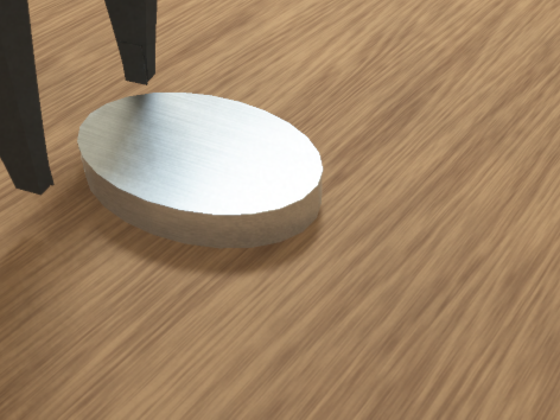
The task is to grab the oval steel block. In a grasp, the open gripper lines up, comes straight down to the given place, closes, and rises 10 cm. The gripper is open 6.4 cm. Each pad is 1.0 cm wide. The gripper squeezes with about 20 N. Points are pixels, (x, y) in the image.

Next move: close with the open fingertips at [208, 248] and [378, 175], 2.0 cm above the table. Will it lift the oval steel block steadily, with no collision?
No.
